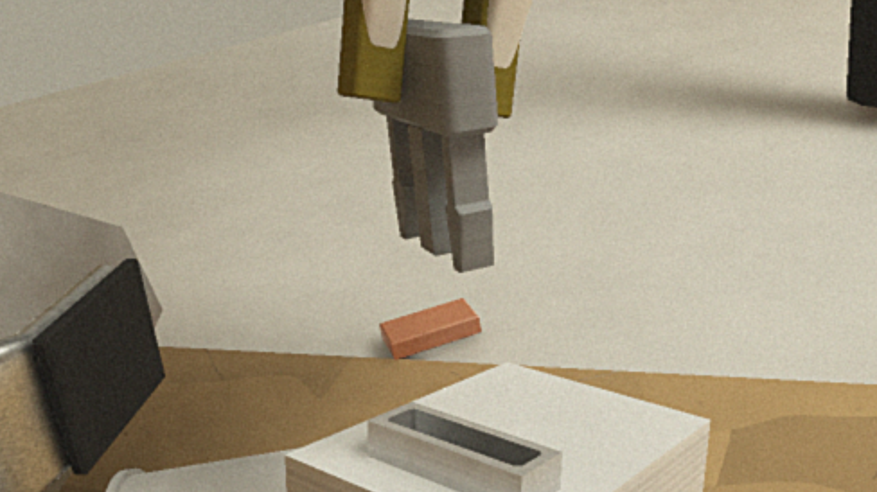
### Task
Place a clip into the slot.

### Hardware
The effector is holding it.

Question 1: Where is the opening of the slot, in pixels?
(462, 435)
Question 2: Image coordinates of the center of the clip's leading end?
(444, 249)
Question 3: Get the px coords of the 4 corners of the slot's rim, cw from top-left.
(384, 419), (412, 407), (545, 452), (519, 467)
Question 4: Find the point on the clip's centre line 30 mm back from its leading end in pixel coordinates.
(428, 78)
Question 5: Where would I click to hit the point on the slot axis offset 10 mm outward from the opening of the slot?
(463, 382)
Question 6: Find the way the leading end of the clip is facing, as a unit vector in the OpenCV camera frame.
[0.04, 0.92, 0.38]
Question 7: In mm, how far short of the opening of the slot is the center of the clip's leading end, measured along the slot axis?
30.2 mm
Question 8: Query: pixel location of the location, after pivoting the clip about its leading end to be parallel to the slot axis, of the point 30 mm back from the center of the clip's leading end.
(447, 77)
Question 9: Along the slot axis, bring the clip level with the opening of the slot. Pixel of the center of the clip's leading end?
(442, 405)
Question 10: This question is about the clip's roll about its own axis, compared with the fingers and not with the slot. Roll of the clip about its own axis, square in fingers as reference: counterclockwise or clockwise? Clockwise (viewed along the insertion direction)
Clockwise
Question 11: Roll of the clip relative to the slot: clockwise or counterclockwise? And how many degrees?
Clockwise, 24.5°
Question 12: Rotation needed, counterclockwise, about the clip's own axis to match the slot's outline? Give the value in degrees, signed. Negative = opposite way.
24.5
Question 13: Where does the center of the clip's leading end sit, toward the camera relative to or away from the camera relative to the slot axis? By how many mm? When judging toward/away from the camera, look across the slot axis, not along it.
Away, 13.5 mm
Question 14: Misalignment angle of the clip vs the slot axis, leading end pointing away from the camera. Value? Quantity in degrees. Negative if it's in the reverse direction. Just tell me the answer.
5.3
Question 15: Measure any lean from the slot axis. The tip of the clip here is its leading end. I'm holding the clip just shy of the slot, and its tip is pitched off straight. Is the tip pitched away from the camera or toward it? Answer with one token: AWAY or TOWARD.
AWAY
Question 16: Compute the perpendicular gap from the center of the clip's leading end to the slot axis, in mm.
14.0 mm
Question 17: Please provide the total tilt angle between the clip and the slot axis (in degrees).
8.0°
